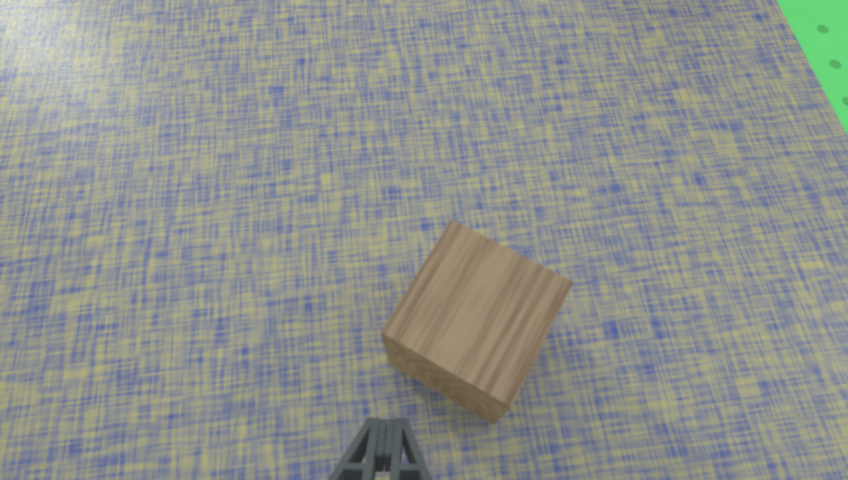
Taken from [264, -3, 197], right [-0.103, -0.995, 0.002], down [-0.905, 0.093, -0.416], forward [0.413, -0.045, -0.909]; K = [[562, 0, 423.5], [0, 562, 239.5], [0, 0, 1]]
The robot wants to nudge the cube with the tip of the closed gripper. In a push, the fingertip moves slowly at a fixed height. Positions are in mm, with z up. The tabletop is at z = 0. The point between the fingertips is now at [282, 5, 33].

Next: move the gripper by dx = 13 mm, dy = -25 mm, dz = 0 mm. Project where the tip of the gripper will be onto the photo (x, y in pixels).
[470, 369]

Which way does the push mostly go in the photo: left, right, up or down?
right

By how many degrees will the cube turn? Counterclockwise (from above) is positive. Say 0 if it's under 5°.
15

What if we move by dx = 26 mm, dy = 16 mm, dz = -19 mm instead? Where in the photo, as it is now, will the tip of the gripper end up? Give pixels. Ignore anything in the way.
[336, 354]

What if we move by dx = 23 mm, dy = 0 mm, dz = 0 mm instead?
[381, 345]

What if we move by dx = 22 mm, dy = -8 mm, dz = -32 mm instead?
[409, 367]
